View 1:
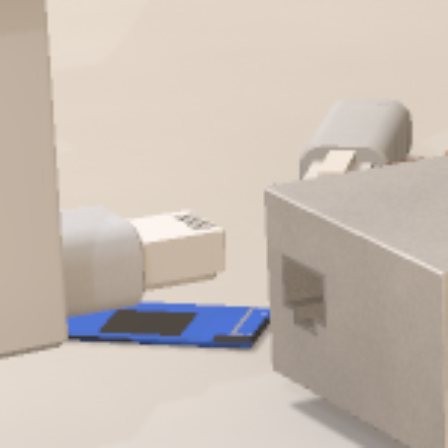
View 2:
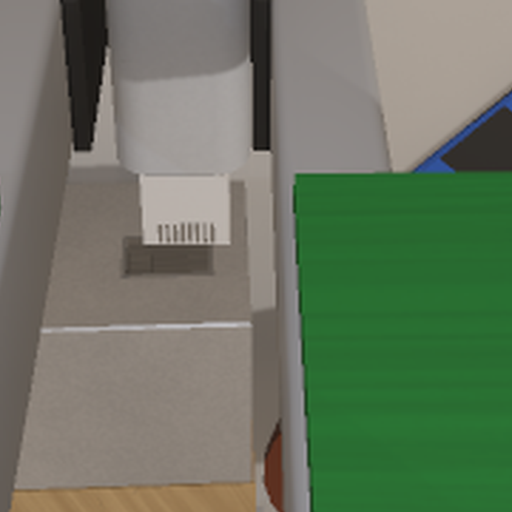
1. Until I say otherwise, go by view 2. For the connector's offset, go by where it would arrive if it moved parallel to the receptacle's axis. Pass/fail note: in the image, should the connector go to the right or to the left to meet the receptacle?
To the left

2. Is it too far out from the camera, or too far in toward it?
Too far in toward the camera, 9.9 mm.
